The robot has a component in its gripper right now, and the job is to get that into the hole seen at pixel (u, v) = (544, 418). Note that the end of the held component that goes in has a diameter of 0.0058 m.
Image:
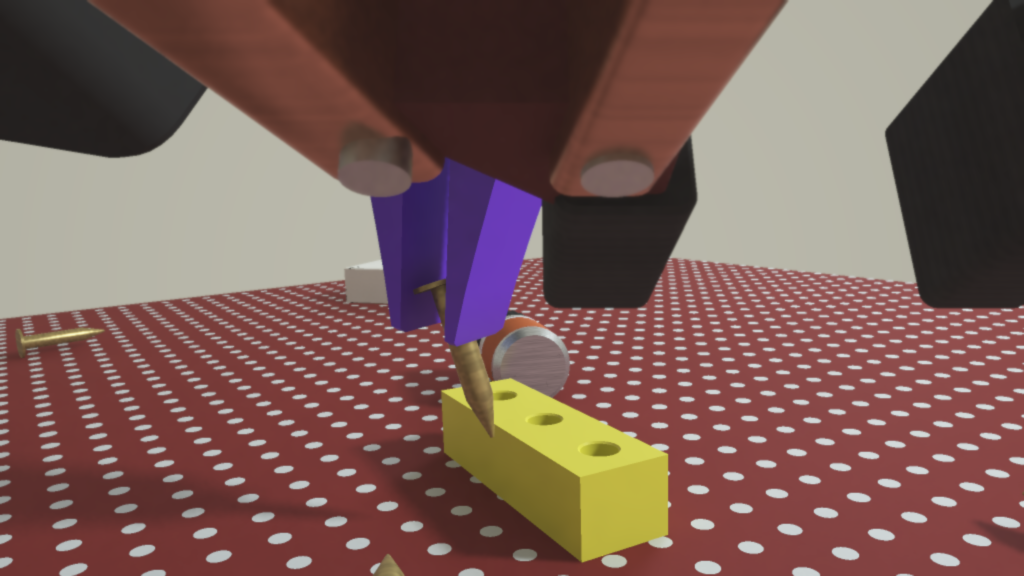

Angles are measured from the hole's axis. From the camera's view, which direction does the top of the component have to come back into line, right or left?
Right
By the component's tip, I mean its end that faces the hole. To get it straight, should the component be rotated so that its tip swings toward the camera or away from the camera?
Away from the camera
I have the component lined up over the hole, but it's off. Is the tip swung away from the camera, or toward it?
Toward the camera.
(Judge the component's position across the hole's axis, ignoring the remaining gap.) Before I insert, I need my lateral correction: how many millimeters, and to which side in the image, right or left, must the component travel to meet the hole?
11.3 mm, right
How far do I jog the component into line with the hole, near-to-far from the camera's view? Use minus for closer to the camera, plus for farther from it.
+17.2 mm
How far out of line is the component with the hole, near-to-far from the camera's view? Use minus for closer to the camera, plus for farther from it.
-17.2 mm
